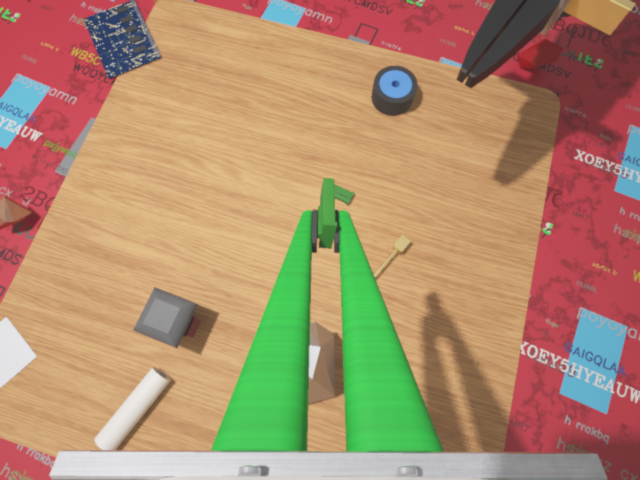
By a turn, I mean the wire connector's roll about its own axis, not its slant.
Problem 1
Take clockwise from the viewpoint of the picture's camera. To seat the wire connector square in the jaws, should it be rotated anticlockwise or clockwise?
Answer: anticlockwise
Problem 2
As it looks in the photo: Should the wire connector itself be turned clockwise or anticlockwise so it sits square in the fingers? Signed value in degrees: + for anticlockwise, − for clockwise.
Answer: +8
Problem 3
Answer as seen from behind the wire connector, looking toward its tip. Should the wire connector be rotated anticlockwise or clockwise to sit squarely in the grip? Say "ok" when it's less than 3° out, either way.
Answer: anticlockwise
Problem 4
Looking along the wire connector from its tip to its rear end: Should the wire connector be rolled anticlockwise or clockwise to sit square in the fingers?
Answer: clockwise
